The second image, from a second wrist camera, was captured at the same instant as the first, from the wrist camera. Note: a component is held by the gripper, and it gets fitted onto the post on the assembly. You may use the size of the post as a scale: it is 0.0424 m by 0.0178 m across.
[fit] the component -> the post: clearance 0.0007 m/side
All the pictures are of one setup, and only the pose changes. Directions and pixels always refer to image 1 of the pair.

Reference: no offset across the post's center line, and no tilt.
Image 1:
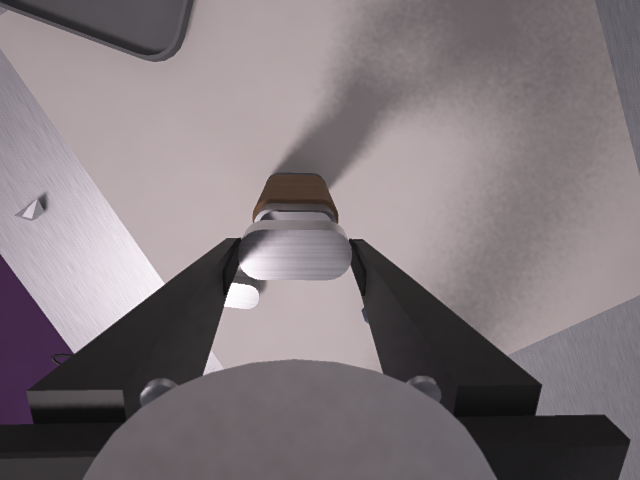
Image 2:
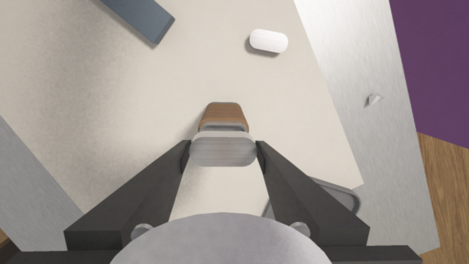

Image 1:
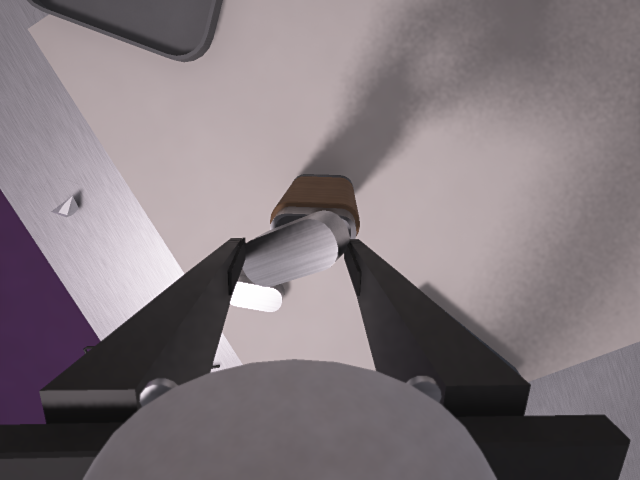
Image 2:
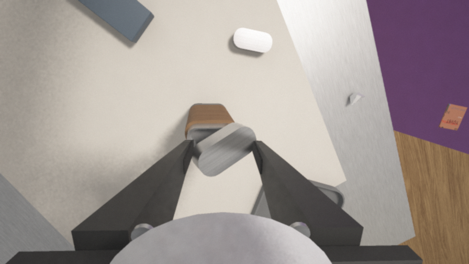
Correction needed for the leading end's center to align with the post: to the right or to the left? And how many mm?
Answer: Right, 3.7 mm
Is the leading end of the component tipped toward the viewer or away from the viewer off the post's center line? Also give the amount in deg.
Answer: Toward, 5°
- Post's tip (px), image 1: (312, 232)
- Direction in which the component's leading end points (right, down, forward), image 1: [0.37, -0.27, 0.89]

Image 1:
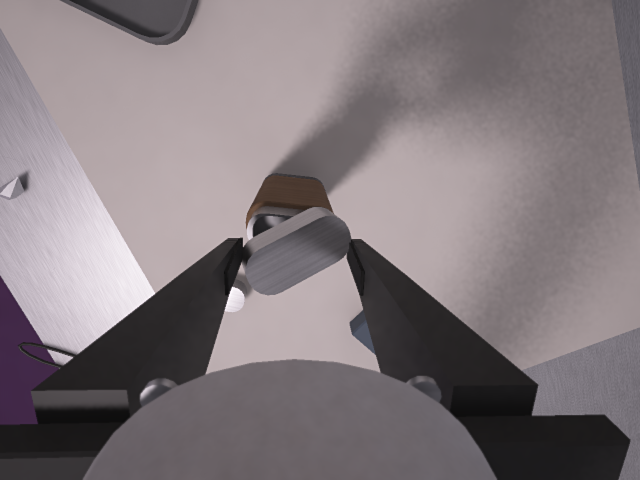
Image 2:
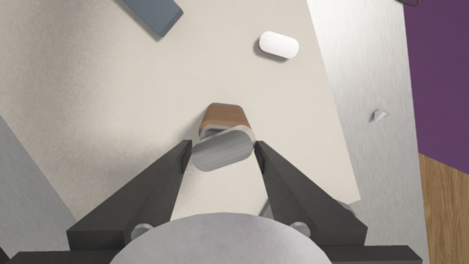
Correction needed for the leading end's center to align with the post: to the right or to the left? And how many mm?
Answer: Right, 0.1 mm
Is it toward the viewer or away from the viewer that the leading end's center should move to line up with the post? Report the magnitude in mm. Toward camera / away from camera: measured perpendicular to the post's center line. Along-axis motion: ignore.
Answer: 0.0 mm
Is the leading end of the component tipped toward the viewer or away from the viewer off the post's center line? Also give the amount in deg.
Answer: Toward, 1°
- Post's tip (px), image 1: (291, 234)
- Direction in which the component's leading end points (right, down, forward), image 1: [-0.31, -0.30, 0.90]

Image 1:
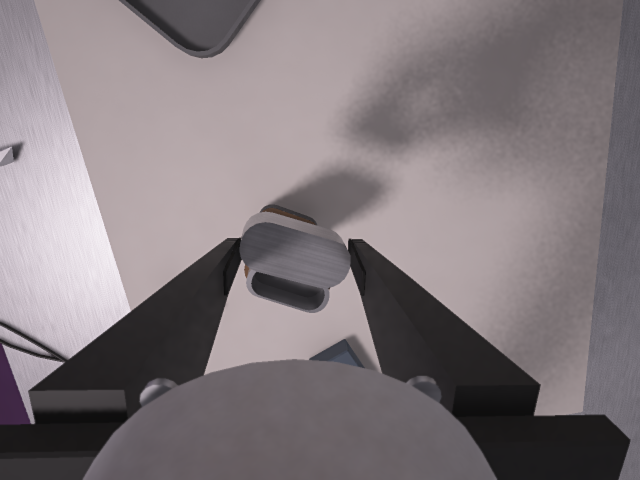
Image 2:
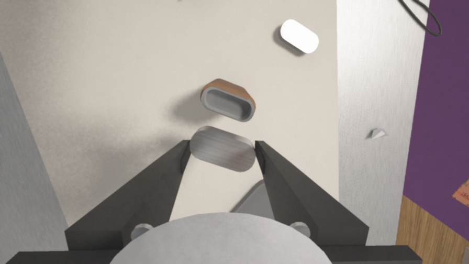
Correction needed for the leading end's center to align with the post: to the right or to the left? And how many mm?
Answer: Left, 3.2 mm
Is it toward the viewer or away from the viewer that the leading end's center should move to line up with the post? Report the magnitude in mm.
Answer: Away, 28.3 mm
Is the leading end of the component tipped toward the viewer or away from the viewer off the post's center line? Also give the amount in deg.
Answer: Toward, 1°
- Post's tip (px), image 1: (288, 289)
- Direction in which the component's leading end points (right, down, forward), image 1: [-0.12, -0.32, 0.94]
